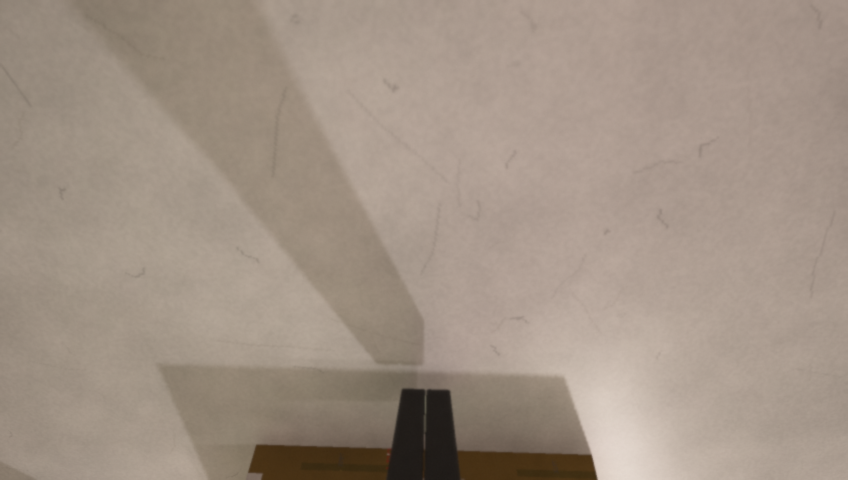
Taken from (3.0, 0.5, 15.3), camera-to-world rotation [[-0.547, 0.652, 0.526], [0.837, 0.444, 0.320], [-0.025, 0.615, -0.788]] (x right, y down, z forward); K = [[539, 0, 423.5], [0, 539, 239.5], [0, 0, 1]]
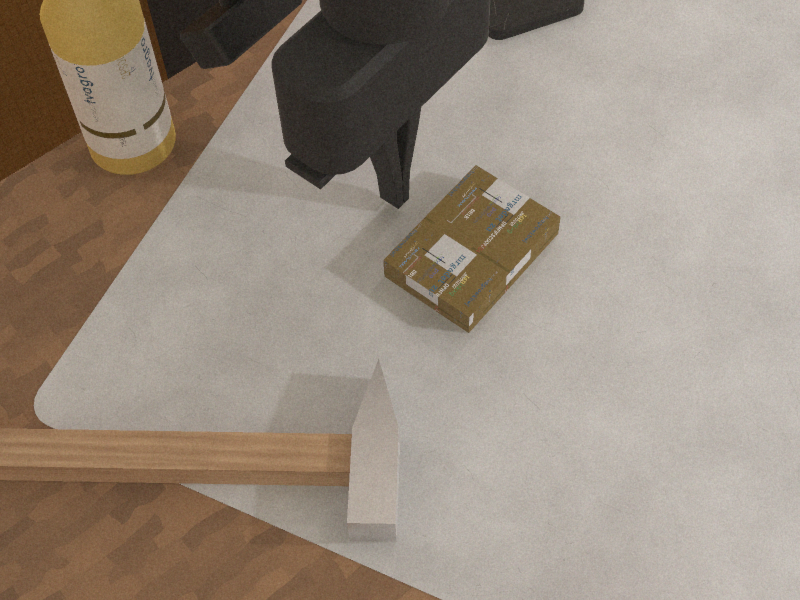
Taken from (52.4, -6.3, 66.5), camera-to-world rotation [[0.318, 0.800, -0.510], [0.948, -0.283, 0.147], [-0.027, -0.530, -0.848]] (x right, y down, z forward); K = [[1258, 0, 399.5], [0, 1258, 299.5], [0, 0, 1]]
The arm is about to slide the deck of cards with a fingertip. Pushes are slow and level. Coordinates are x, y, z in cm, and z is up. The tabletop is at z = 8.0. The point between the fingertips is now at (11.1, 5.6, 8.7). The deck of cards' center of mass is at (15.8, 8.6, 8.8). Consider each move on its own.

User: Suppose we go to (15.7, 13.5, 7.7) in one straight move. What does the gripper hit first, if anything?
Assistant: The deck of cards

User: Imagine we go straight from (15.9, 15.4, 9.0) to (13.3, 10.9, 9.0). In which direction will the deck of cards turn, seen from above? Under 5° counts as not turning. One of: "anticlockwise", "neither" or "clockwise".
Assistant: anticlockwise

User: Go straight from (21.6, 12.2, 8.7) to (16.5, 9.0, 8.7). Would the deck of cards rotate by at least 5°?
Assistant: No

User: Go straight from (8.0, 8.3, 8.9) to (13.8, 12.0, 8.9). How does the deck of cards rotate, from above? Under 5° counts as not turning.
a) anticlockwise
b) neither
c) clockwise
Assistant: c

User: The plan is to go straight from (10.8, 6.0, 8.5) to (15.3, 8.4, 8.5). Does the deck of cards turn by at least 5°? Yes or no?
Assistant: No

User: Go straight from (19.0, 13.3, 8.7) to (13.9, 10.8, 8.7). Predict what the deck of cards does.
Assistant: It slides, and turns counterclockwise by about 40° (seen from above).

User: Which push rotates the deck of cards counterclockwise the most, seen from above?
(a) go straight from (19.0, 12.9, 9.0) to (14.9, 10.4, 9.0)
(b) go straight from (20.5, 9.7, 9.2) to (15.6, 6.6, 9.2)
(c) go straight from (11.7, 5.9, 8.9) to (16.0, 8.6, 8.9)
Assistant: (a)

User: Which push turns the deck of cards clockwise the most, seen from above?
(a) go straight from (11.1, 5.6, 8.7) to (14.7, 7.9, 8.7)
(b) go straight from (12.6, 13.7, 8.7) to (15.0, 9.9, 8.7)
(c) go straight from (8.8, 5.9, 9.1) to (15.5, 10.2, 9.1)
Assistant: (c)

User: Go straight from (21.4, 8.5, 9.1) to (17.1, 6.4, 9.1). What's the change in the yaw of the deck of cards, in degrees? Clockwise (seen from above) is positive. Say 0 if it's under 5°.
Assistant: 31

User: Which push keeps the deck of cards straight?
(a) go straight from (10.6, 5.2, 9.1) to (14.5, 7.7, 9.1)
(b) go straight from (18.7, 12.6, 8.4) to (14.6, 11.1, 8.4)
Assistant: (a)

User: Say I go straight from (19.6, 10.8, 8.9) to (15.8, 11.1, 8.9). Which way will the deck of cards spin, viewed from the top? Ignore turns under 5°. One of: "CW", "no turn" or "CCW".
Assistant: CCW
